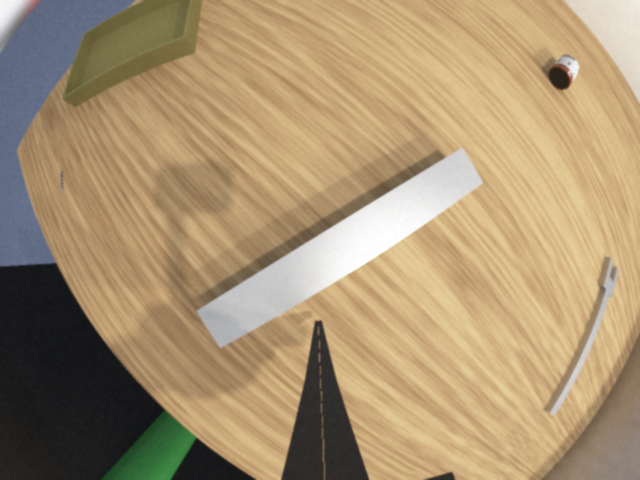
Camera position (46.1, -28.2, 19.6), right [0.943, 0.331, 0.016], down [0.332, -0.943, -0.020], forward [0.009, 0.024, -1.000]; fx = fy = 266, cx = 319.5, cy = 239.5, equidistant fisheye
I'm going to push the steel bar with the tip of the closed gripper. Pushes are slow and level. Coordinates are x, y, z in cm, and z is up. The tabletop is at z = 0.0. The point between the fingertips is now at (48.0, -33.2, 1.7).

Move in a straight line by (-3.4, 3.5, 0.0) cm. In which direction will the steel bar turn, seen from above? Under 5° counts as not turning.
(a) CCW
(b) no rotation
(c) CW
c

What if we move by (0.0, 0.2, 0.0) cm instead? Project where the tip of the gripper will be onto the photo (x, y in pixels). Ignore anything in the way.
(319, 319)
